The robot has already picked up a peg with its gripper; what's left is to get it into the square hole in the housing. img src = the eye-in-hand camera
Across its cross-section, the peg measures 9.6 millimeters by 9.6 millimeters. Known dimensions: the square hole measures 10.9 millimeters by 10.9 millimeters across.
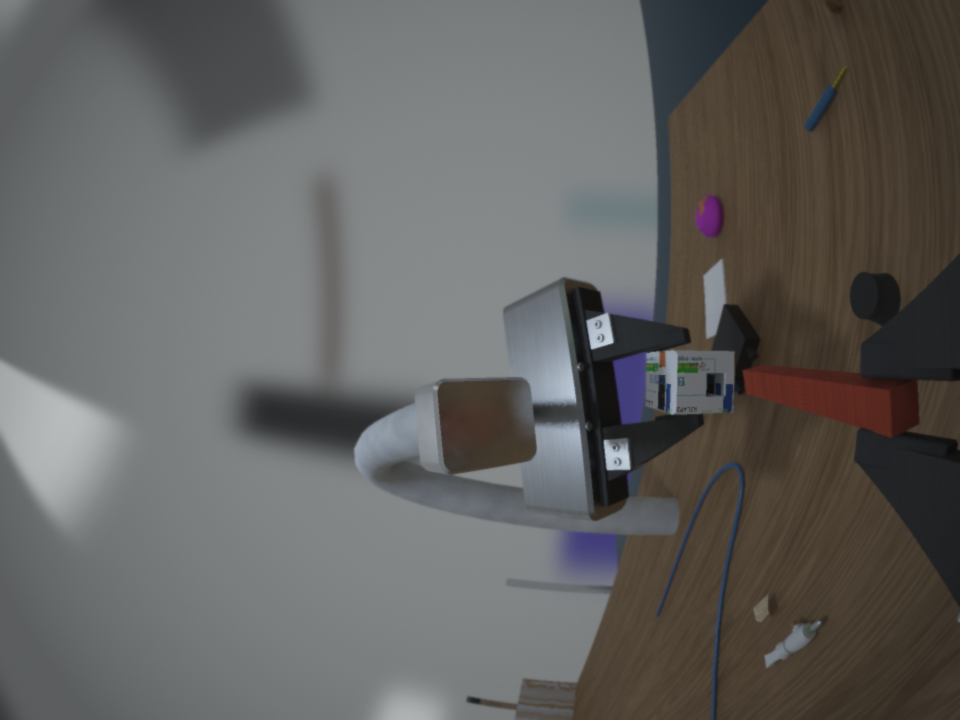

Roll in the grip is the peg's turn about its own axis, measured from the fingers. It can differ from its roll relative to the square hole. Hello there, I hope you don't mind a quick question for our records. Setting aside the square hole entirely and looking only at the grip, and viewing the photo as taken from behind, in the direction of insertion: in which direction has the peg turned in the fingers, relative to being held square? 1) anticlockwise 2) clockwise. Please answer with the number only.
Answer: 1
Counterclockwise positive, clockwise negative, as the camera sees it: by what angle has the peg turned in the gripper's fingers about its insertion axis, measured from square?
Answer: 13°
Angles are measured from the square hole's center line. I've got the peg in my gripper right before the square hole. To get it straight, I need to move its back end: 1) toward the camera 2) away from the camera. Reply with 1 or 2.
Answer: 2
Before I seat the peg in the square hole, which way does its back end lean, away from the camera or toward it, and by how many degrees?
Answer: Toward the camera, by 12 degrees.
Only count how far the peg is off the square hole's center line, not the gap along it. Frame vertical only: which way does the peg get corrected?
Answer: Toward the bottom
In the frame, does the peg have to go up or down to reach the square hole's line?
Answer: It has to go down in the frame.
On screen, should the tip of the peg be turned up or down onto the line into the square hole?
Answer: down
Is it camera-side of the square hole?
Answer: No.
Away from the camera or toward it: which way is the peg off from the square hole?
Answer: away
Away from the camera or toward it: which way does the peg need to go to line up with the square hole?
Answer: toward
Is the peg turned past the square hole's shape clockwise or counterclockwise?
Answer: counterclockwise
